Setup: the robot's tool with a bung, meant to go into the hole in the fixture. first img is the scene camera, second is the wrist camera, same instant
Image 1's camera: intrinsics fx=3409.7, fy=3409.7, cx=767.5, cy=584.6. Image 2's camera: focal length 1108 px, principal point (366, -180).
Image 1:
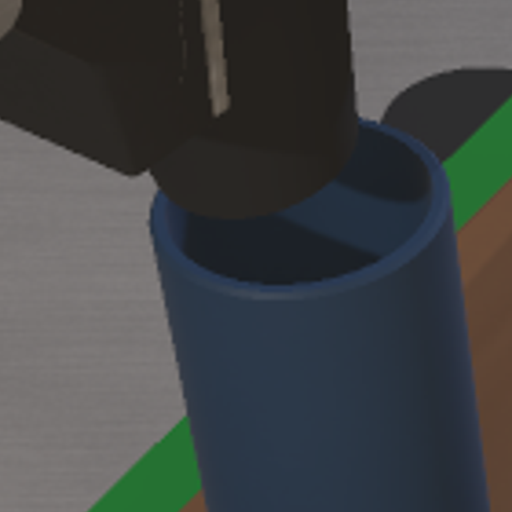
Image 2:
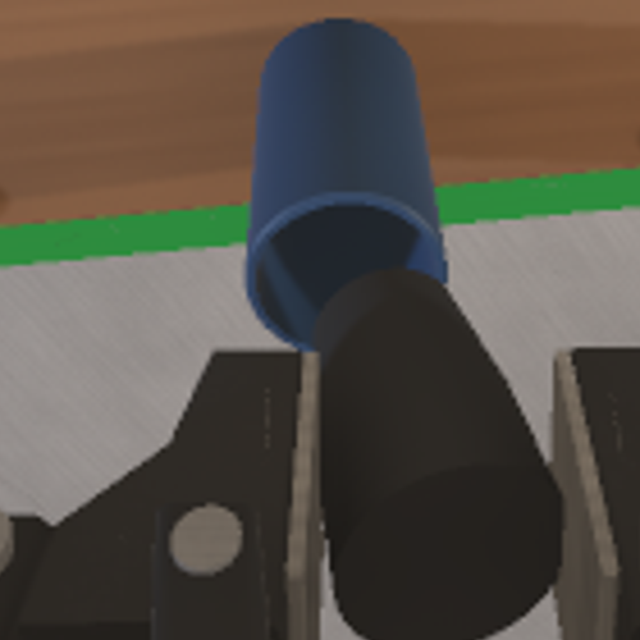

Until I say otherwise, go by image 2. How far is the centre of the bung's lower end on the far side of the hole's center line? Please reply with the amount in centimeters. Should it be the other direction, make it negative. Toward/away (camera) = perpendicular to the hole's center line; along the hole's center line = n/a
-0.01

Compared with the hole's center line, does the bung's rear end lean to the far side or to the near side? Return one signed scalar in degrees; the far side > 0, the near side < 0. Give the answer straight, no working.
1

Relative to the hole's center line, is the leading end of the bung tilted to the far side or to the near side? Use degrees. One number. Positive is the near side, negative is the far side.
1

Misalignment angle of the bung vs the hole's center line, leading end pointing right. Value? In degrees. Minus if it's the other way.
-9
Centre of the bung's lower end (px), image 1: (254, 142)
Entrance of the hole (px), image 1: (299, 200)
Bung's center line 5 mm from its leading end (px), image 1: (236, 89)
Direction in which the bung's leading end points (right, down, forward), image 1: [0.12, 0.62, 0.78]
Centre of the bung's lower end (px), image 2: (385, 329)
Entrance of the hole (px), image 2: (346, 279)
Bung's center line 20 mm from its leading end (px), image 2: (439, 509)
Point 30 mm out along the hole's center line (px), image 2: (358, 547)
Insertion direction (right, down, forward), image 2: [-0.05, -0.31, 0.95]
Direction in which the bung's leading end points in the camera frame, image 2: [-0.21, -0.31, 0.93]
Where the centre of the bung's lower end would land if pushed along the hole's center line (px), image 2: (381, 276)
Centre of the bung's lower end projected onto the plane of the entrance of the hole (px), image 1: (269, 228)

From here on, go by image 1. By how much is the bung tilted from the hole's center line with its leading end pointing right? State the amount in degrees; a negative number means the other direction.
7
